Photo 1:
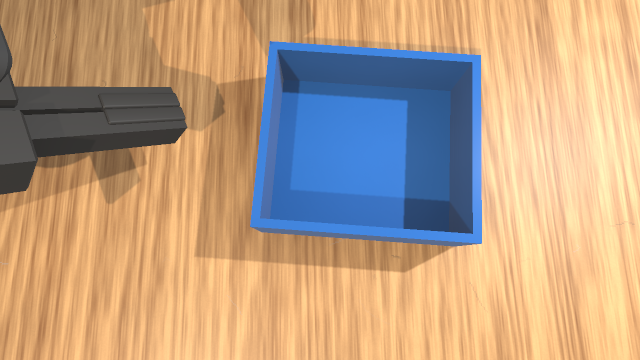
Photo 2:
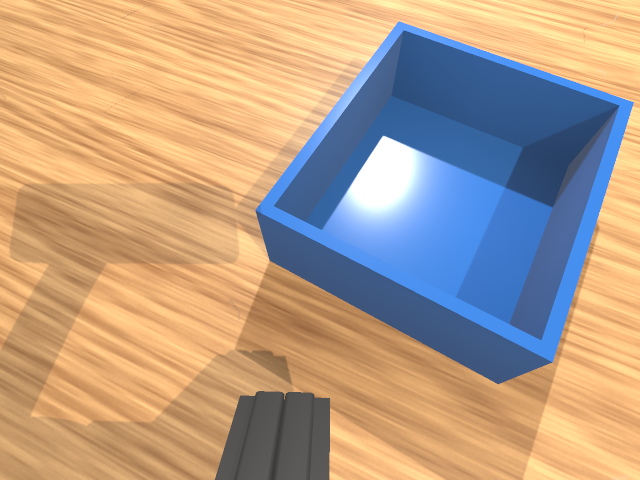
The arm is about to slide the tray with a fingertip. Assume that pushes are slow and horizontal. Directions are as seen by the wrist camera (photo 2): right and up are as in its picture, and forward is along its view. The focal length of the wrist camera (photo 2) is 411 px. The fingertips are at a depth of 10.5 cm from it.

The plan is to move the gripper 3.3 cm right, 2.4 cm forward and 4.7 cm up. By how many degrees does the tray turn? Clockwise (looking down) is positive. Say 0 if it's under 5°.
0

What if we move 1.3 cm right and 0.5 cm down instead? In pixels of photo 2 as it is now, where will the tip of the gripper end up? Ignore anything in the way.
[338, 438]

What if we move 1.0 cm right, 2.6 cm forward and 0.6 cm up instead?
[323, 364]
